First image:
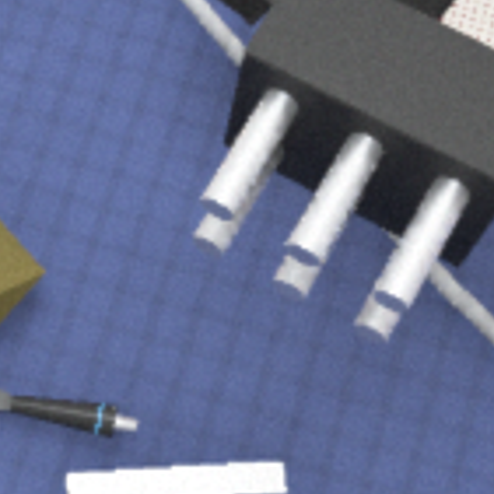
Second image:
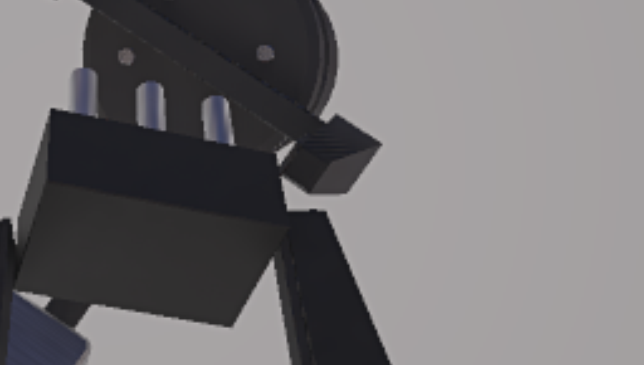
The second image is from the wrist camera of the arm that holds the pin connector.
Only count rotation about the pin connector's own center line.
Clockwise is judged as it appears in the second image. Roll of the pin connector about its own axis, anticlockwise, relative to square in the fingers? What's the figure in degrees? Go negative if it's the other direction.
-18.0
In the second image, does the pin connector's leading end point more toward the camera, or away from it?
away
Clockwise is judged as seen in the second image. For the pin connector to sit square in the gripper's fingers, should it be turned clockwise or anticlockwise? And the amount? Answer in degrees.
18.0° anticlockwise
